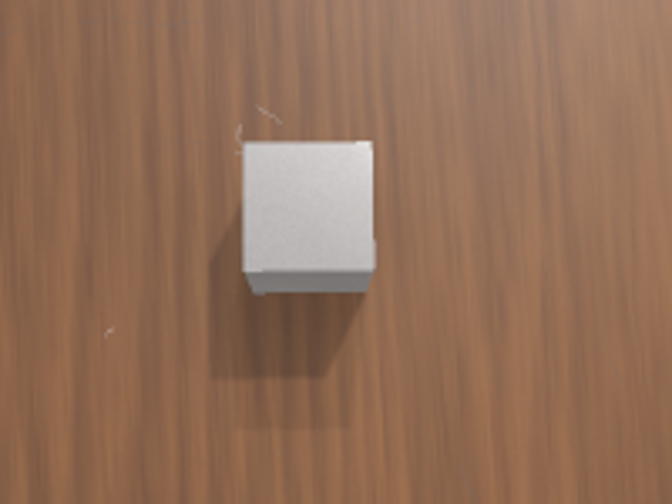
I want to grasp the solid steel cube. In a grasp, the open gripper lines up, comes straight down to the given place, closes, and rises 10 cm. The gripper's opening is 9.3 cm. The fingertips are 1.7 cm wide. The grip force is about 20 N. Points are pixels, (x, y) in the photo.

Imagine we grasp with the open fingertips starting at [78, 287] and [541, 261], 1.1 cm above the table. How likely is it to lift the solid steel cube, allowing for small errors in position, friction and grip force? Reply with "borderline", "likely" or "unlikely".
likely
